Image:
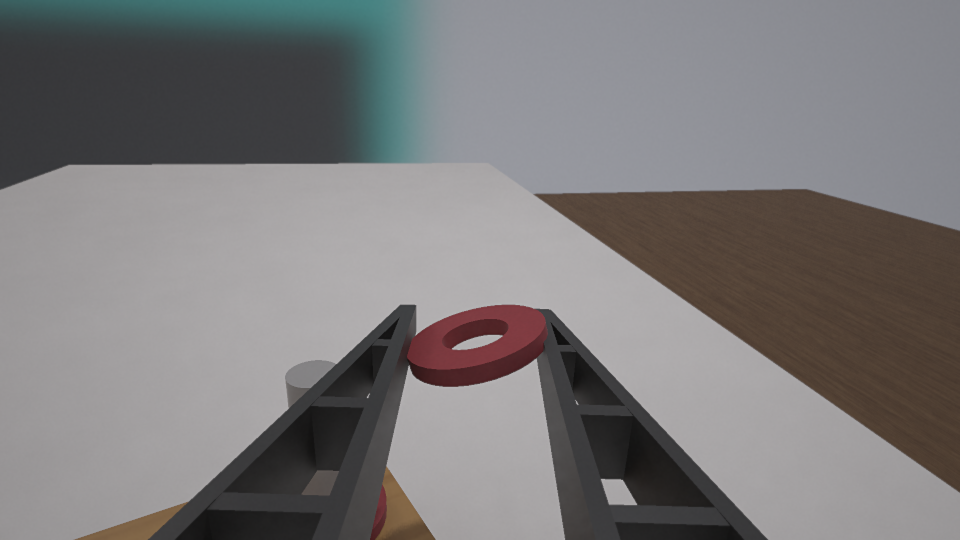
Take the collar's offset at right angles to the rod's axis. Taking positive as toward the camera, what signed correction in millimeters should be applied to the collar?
-8.7 mm

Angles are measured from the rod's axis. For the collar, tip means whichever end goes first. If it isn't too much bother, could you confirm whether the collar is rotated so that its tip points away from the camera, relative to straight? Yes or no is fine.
No

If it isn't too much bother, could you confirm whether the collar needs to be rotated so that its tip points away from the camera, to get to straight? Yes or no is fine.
Yes

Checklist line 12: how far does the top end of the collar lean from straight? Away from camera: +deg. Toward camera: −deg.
6°

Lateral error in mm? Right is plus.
37.5 mm

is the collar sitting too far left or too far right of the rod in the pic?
too far right

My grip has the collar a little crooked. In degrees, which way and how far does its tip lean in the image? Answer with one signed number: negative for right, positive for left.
-14°

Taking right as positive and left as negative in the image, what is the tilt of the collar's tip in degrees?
14°

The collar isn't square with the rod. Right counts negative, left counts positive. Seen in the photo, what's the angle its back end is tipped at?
14°
